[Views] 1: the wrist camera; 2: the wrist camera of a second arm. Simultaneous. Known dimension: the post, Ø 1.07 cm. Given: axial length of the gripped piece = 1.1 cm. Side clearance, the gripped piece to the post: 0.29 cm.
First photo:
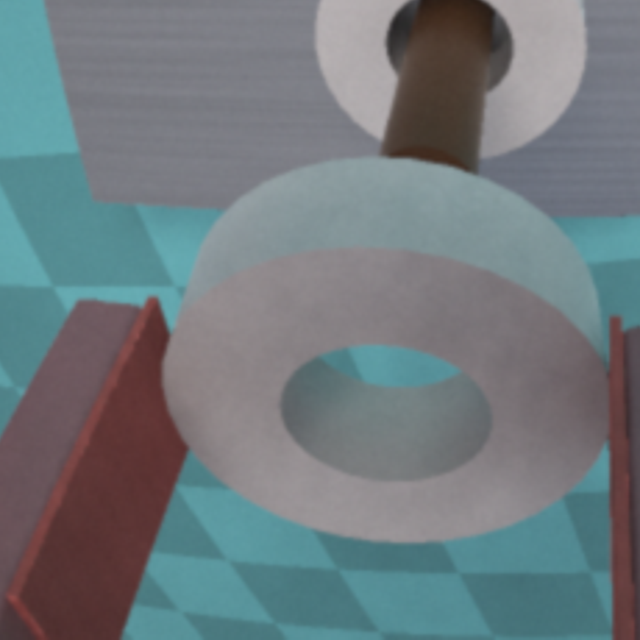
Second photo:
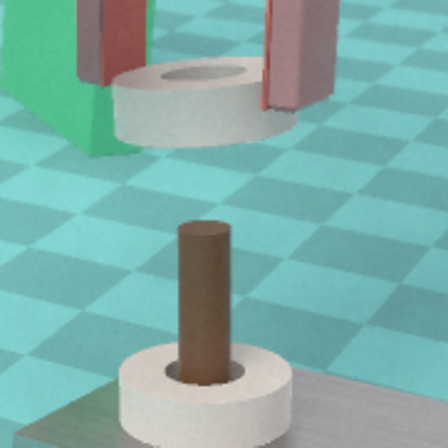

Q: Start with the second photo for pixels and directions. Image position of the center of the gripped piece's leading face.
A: (206, 129)
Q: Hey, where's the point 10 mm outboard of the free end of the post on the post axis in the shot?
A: (204, 179)
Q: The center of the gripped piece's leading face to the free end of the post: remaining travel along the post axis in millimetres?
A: 20.3 mm
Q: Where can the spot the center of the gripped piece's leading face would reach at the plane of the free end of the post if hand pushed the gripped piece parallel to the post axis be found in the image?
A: (206, 228)
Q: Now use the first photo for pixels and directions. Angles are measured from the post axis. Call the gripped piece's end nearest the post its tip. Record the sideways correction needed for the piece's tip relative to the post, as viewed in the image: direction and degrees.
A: Right, 3.2°
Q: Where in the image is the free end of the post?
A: (424, 189)
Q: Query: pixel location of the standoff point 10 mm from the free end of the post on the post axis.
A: (413, 251)
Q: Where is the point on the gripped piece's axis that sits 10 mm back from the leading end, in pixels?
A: (386, 409)
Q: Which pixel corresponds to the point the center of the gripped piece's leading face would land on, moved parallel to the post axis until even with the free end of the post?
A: (417, 186)
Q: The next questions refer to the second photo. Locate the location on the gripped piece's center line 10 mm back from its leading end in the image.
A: (203, 78)
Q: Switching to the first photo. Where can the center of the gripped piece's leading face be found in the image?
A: (393, 322)
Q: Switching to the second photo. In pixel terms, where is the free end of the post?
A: (204, 227)
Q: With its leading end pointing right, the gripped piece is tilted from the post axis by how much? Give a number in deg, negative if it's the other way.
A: 2.6
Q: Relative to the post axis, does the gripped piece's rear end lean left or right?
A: Left
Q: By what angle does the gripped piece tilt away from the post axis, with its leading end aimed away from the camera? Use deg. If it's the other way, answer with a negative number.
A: -2.0
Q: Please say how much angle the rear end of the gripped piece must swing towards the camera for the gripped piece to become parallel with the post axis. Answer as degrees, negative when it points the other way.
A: 2.0
